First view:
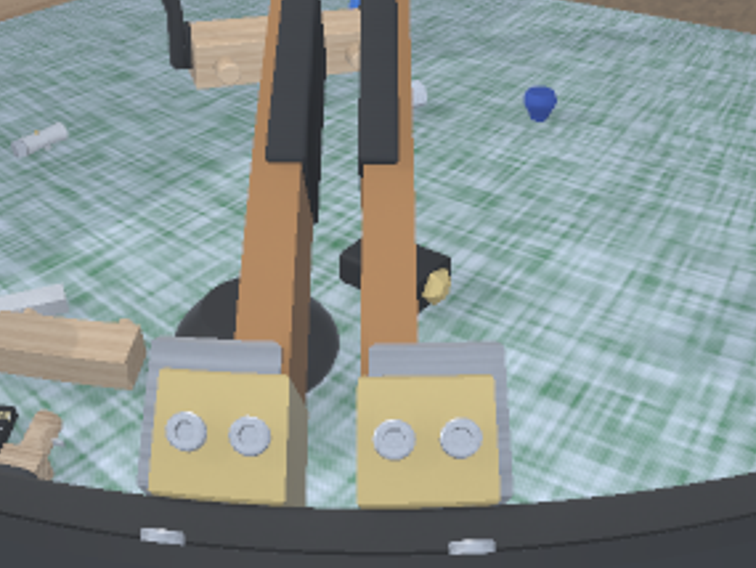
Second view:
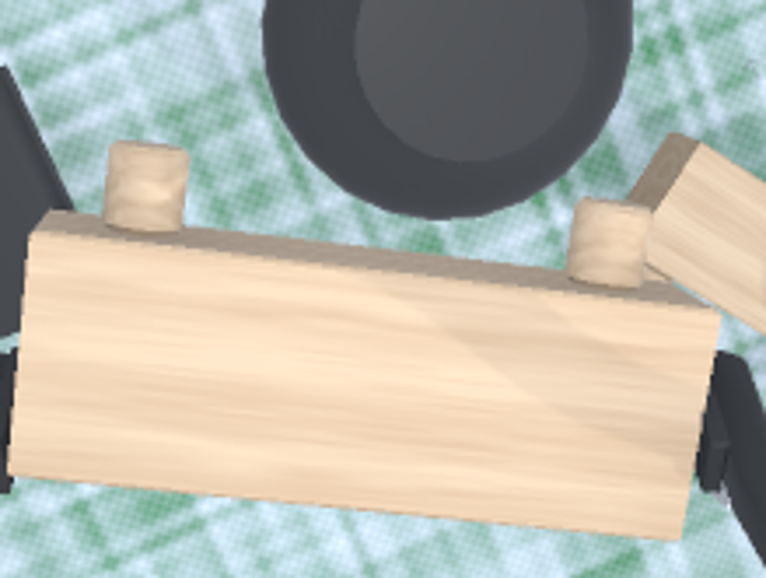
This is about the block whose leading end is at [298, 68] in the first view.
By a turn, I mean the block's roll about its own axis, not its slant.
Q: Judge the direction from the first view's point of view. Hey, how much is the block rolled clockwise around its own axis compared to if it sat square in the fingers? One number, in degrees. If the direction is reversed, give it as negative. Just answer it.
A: -6
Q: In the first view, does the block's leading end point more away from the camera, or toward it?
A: Toward
